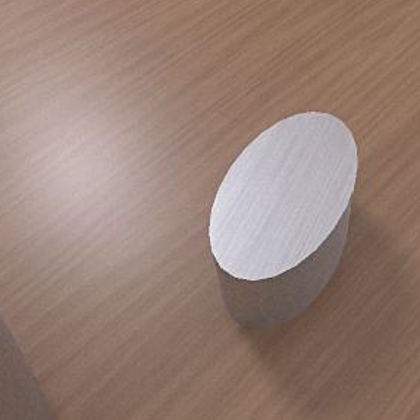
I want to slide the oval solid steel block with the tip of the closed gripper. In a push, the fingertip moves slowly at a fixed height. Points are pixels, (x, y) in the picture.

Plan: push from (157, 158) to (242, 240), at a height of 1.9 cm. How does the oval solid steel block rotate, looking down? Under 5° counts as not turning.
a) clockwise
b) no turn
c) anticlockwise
c
